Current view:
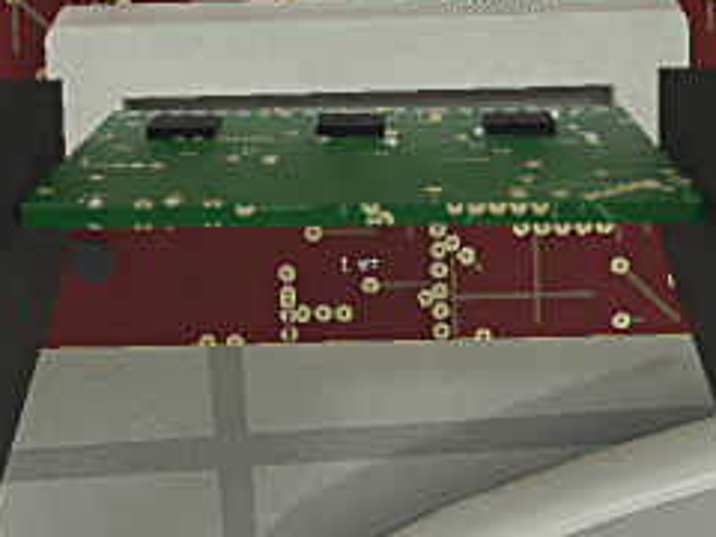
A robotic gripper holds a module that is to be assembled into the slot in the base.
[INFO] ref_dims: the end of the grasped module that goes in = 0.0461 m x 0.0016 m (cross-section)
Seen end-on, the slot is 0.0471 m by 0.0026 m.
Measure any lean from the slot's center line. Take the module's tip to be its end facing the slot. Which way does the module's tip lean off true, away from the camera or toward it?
Away
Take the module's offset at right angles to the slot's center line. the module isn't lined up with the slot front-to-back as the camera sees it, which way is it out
forward, toward the camera
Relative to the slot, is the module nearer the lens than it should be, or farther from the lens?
Nearer
